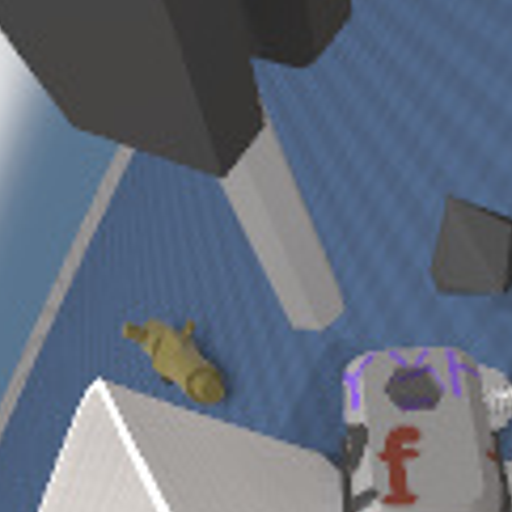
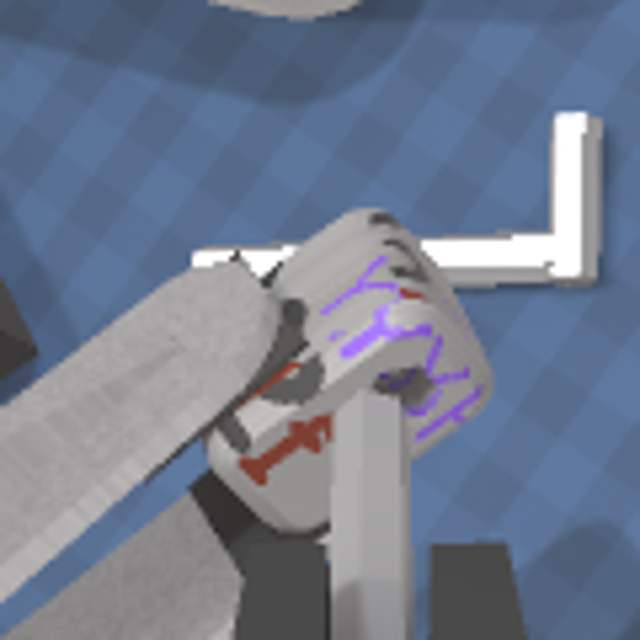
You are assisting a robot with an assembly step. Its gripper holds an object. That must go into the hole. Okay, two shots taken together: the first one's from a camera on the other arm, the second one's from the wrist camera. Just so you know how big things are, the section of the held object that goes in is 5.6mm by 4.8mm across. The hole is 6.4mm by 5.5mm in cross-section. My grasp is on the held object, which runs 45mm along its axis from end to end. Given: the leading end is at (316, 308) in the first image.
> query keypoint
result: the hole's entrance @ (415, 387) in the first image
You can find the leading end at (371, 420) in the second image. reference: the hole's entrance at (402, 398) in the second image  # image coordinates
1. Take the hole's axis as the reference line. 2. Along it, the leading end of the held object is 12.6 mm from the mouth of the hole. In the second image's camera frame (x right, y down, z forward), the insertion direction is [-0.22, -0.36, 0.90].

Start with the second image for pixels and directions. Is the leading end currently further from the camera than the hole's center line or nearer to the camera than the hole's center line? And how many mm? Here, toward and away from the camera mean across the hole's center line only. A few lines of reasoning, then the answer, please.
The second image: leading end at (371, 420), hole at (402, 398)
The first image: leading end at (316, 308), hole at (415, 387)
Let g be the gap along the axis, d the offset away from the second image's camera, and s the offset to the right in the second image
s ≈ -2.7 mm
In the second image it looks 0.6 mm out along the axis: 0.59 g + 0.8 d + 0.01 s = 0.6
In the first image it looks -8.9 mm across the axis (right is positive): 0.99 d + 0.17 s = -8.9
Solving: g = 12.6 mm, d = -8.5 mm
Answer: 8.5 mm nearer
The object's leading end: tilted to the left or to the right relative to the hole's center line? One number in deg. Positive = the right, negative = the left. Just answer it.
+10
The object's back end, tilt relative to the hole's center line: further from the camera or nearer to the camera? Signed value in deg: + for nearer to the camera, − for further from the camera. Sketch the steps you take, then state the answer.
Leading end at (371, 420)
20 mm back along its center line: (371, 567)
If it were straight, that would be at (438, 586)
The difference has a component of 37.1 px nearer to the camera
At about 11.58 px/mm, that's 37.1 / 11.58 = 3.2 mm
Its back end leans asin(3.2 / 20) = 9° that way, so its leading end points further from the camera
Answer: +9
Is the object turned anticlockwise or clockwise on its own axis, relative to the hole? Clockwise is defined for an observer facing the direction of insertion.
Clockwise
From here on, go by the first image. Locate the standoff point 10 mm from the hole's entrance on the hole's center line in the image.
(417, 320)
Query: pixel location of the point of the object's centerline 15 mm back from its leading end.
(268, 201)
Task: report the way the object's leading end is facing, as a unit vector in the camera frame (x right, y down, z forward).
[0.20, 0.63, 0.75]
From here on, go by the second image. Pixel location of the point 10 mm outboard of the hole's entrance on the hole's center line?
(433, 471)
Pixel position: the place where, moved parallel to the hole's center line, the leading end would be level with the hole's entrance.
(334, 328)
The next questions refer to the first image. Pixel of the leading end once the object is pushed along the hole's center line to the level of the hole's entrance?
(323, 395)
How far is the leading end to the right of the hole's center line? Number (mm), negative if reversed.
-9.0
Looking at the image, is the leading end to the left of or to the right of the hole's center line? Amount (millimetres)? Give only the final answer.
9.0 mm left
